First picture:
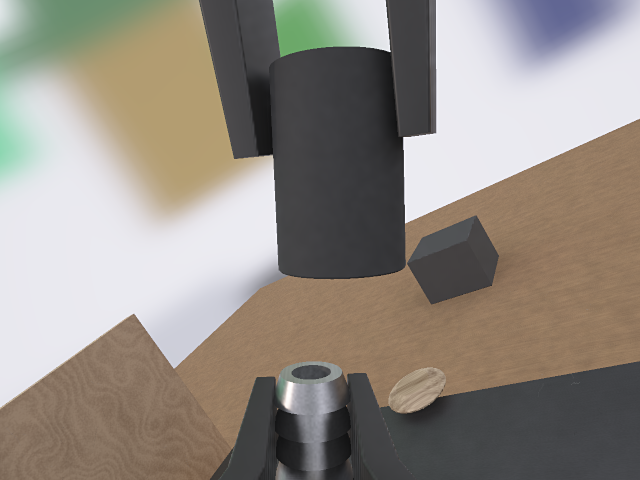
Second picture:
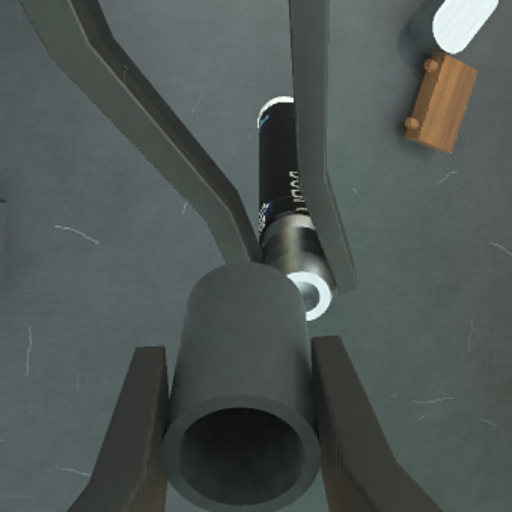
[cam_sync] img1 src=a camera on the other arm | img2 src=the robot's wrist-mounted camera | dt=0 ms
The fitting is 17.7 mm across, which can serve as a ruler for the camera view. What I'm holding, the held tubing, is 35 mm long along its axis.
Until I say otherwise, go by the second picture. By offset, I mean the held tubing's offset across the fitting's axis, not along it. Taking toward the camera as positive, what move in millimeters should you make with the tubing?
-15.2 mm
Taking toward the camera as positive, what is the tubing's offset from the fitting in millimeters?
15.2 mm
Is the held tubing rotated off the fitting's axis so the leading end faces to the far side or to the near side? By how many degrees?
far side, 2°
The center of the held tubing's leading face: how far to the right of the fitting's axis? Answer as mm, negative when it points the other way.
-11.6
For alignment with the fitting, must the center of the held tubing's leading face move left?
no
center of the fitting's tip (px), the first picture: (311, 372)
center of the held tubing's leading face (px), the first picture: (341, 267)
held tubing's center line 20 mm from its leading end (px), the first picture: (337, 154)
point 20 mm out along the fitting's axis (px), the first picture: (308, 283)
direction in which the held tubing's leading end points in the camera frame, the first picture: [0.04, 0.99, 0.10]
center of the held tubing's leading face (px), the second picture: (245, 313)
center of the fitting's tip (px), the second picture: (300, 297)
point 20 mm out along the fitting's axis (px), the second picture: (306, 355)
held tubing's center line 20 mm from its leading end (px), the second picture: (243, 386)
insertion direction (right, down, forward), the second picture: [0.00, -0.39, 0.92]
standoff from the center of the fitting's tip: 25.7 mm
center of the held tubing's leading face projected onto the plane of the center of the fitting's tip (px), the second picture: (247, 242)
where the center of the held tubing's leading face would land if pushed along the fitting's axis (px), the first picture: (345, 406)
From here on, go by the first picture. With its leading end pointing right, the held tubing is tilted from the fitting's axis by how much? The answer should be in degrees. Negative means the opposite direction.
0
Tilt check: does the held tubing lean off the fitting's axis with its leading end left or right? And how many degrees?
0°
